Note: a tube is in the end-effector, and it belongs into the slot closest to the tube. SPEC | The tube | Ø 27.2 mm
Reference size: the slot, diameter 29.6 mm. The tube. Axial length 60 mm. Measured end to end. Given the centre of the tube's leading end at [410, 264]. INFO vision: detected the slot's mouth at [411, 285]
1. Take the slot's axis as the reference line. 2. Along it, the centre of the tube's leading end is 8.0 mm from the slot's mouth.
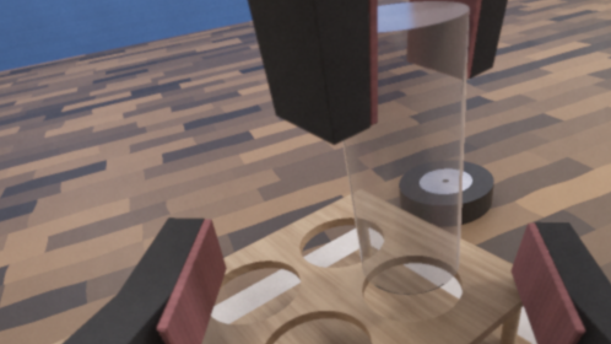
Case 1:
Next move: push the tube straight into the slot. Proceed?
Yes. It's lined up and straight, so slide it straight in.
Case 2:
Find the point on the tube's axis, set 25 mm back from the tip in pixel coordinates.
[405, 184]
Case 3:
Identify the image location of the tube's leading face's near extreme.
[412, 293]
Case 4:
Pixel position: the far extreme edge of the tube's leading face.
[408, 239]
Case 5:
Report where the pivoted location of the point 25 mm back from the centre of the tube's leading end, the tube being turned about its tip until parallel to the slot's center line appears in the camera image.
[405, 184]
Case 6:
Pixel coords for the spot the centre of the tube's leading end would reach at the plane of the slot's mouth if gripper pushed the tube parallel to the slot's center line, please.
[411, 285]
